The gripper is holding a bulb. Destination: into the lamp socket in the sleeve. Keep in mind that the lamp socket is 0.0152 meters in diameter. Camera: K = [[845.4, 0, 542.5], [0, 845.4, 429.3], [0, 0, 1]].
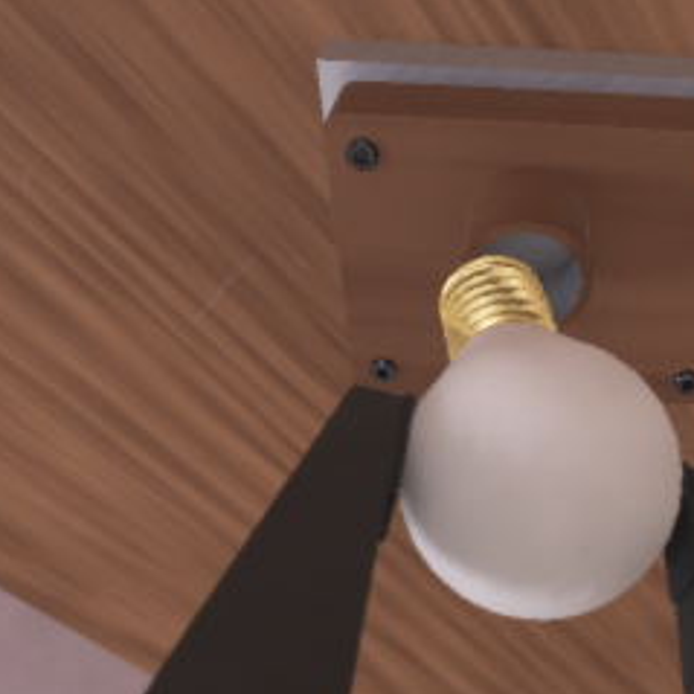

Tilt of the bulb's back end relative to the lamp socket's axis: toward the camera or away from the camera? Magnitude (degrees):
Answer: 4 degrees away
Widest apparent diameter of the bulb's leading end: 101 px
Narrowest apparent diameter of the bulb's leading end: 80 px
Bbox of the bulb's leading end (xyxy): [440, 254, 539, 336]
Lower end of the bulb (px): (490, 296)
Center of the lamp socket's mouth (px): (525, 283)
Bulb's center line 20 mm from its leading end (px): (519, 401)
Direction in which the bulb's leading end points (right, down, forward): [-0.21, -0.71, 0.67]
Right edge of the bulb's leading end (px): (539, 293)
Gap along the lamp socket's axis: 3.9 mm
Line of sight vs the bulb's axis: 39 degrees
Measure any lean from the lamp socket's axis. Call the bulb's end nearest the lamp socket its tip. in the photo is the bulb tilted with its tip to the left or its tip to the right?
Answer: left
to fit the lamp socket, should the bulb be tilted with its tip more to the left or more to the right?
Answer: right
